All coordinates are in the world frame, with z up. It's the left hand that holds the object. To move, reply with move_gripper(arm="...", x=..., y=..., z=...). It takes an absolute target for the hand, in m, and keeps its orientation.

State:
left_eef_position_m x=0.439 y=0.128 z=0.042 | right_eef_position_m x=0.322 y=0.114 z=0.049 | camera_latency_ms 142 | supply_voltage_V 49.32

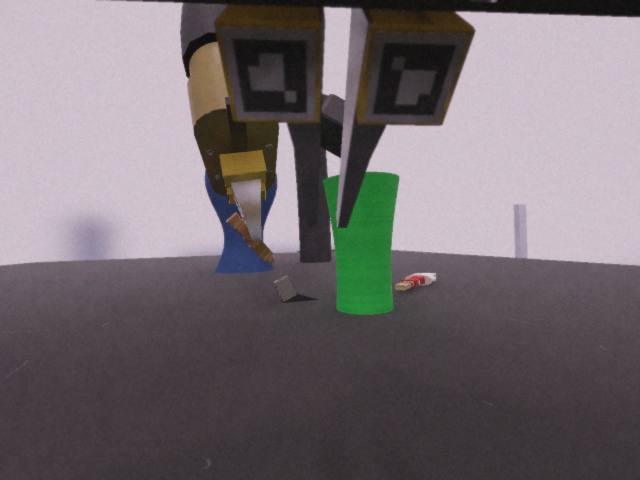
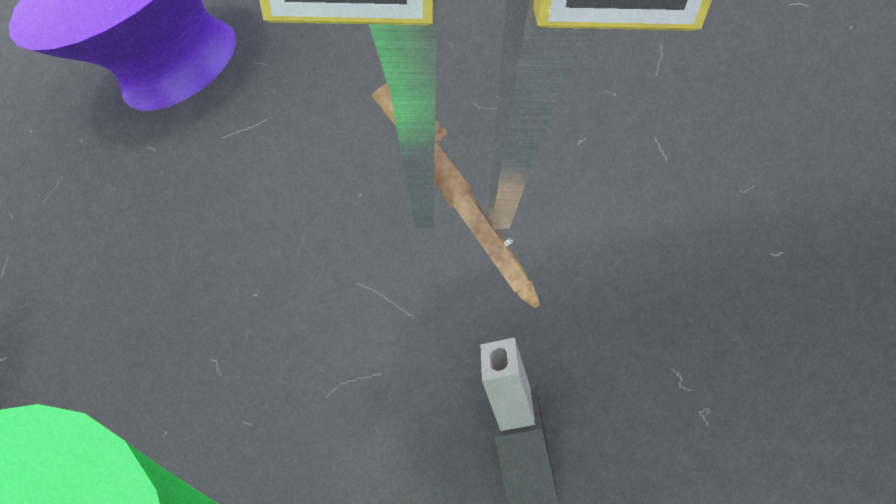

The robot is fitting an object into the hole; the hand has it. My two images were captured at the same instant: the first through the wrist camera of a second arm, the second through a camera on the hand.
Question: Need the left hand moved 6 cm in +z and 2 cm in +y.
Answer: move_gripper(arm="left", x=0.439, y=0.148, z=0.102)
